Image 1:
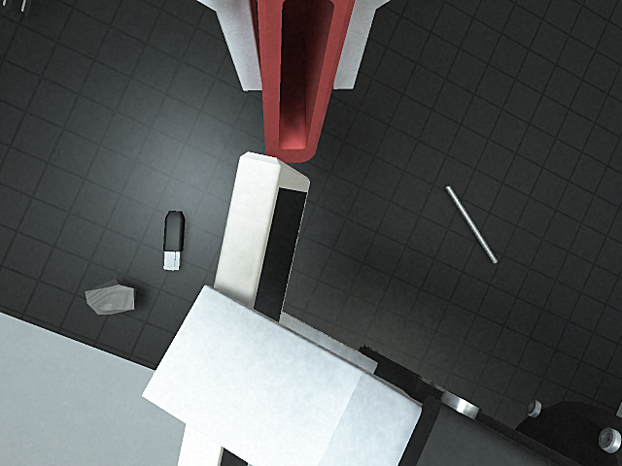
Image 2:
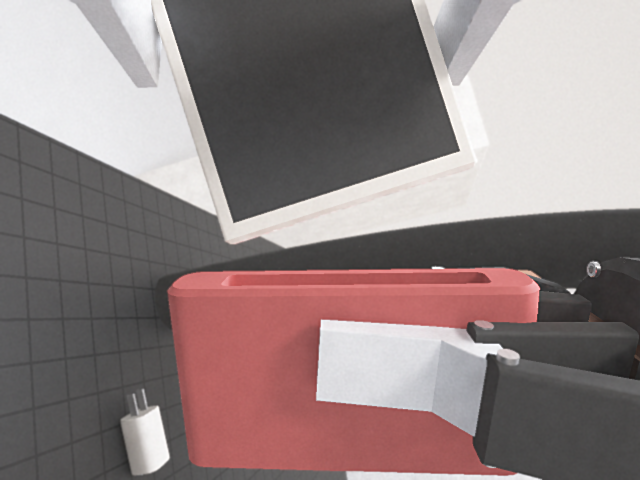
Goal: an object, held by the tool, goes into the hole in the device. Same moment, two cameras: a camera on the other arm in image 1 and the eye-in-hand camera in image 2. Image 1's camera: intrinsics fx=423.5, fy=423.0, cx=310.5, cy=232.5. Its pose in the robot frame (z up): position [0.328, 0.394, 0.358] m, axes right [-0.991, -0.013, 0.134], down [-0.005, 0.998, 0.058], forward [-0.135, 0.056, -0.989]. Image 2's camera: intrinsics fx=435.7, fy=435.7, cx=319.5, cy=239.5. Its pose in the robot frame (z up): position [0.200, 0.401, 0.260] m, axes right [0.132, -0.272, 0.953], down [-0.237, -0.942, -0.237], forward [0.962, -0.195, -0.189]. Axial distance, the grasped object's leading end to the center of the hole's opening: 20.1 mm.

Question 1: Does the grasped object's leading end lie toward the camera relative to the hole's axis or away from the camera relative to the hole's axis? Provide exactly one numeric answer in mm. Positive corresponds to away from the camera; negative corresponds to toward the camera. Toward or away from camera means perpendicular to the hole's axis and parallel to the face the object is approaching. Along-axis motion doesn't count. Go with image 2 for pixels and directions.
+3.1

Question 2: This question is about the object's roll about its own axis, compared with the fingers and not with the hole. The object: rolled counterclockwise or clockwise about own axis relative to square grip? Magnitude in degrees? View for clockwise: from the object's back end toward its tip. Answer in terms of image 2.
Clockwise, 2°

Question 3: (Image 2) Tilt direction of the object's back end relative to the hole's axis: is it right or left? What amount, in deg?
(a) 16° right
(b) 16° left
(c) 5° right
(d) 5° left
b

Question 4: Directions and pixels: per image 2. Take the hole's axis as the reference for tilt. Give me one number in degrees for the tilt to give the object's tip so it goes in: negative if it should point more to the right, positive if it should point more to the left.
+16°

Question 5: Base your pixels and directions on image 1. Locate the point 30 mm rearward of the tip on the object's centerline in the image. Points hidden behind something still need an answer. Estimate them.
[263, 279]

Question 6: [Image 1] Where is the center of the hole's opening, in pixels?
[298, 97]

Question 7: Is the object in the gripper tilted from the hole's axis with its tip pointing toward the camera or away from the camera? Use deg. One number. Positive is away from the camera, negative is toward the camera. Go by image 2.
-13

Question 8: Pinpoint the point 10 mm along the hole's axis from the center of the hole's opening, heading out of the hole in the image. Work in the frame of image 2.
[351, 244]

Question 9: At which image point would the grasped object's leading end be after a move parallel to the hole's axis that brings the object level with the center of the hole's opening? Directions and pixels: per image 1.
[286, 96]

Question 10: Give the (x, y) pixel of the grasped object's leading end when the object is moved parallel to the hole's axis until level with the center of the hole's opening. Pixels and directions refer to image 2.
[353, 275]

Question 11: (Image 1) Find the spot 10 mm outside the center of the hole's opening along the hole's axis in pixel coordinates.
[298, 132]

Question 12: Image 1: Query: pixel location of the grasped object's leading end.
[287, 168]

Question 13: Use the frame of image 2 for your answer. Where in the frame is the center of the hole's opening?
[352, 278]

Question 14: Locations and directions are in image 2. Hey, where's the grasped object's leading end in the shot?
[351, 206]

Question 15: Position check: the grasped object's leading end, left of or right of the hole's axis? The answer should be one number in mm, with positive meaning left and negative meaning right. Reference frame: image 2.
-0.2

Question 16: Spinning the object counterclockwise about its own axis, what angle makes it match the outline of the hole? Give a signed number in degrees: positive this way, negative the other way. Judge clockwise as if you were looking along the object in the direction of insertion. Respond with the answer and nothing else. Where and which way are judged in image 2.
-8

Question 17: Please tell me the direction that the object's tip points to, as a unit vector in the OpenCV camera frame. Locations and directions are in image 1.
[0.22, -0.97, -0.09]

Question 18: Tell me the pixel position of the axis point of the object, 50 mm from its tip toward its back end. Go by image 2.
[297, 35]

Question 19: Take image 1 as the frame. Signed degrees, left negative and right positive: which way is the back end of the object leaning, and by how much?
-13°
